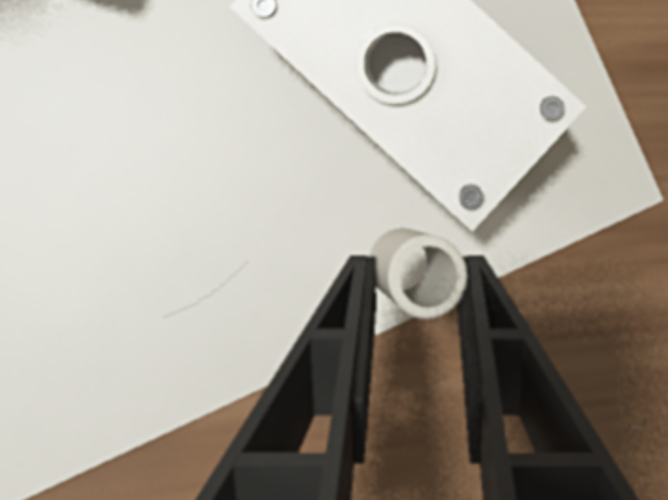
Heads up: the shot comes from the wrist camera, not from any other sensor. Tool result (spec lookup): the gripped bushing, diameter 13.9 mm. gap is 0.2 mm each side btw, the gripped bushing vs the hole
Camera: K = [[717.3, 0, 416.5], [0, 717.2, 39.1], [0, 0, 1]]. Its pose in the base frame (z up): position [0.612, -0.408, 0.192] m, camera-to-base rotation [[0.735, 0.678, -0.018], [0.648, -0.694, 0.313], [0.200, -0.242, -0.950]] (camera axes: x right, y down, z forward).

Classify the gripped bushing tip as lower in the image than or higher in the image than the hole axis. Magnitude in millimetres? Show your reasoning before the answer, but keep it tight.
Tip at (401, 262), hole at (395, 63)
Gap along the axis ≈ 10.4 mm
Pushed straight in, it lands at (402, 249)
Its miss has a component of 185.9 px down in the image
Scale that way ≈ 4.59 px/mm
Offset = 185.9 / 4.59 = 40.5 mm
Final answer: lower, 40.5 mm

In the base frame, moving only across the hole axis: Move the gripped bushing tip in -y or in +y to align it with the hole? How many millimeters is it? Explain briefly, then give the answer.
Move right ≈ -1.7 mm, along [0.73, 0.65, 0.20]
Move down in the image ≈ -40.5 mm, along [0.68, -0.70, -0.22]
y: -1.7 × 0.65 + -40.5 × -0.7 = 27.2 mm
Final answer: +y, 27.2 mm

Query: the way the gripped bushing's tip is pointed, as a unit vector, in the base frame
[-0.05, 0.02, -1.00]

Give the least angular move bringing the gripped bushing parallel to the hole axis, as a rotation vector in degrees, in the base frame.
[16, -3, -1]

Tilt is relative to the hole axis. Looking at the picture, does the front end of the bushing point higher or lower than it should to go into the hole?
lower

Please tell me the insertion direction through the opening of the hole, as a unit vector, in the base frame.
[0.00, 0.29, -0.96]
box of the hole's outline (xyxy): [363, 31, 427, 95]
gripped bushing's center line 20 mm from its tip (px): (424, 274)
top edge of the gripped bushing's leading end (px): (400, 227)
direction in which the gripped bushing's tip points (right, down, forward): [-0.22, 0.19, 0.96]
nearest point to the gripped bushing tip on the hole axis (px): (393, 63)
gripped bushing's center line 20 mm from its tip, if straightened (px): (399, 295)
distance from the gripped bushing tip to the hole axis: 40.5 mm
